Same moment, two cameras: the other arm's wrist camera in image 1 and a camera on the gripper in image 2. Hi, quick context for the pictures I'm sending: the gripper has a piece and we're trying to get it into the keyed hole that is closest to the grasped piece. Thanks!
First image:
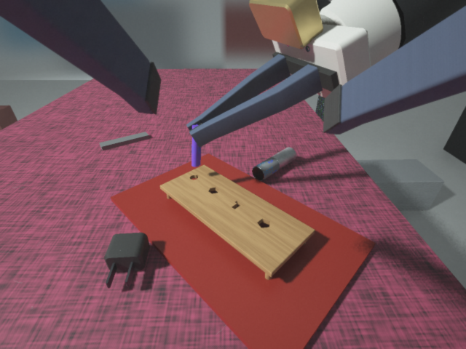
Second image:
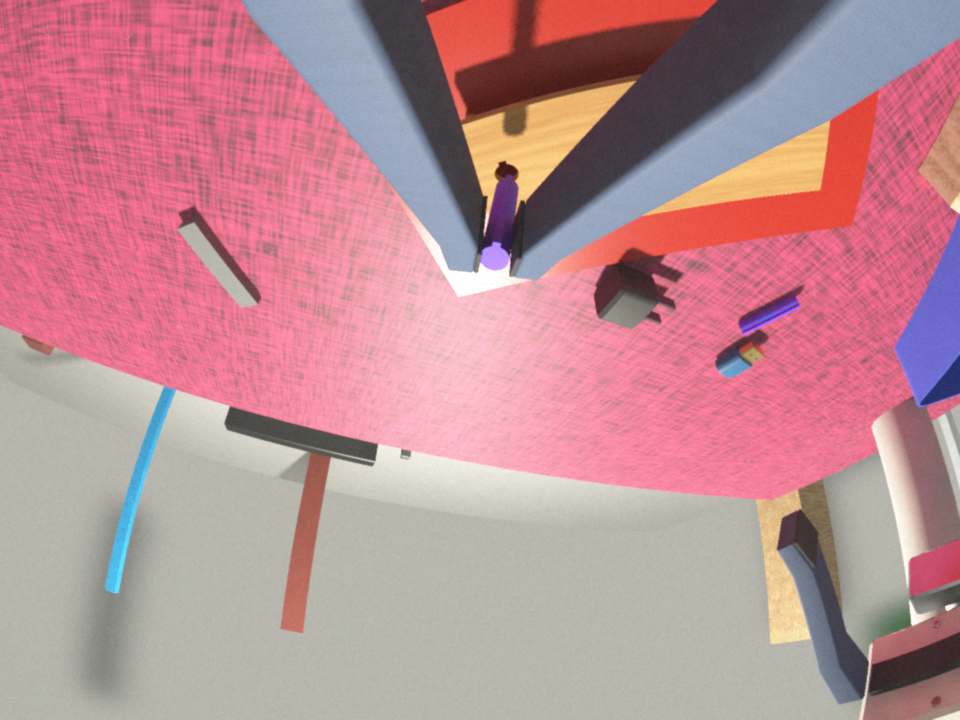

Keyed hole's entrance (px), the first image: [193, 177]
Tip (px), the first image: [195, 165]
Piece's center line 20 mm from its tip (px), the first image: [195, 146]
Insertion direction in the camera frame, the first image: [0.00, 0.83, 0.56]
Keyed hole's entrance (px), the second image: [506, 173]
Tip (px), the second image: [507, 188]
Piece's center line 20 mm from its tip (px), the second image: [501, 218]
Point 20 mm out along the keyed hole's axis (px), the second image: [506, 205]
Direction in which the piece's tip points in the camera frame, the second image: [0.13, -0.75, 0.65]
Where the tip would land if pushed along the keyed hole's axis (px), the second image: [507, 167]
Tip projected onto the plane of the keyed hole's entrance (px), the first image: [196, 176]
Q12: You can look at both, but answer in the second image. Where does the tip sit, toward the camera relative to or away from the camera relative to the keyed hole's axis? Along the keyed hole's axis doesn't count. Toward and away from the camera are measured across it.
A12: Toward
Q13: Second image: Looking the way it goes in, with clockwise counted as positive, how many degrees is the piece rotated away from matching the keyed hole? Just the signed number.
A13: +27
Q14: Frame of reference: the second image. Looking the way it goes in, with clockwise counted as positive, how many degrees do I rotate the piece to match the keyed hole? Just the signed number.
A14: -27
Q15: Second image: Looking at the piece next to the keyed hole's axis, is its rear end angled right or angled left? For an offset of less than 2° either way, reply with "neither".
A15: Left
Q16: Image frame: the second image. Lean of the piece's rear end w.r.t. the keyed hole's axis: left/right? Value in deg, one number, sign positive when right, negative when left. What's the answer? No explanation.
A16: -4
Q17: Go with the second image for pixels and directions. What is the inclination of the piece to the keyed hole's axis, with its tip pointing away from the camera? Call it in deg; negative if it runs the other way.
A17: 7
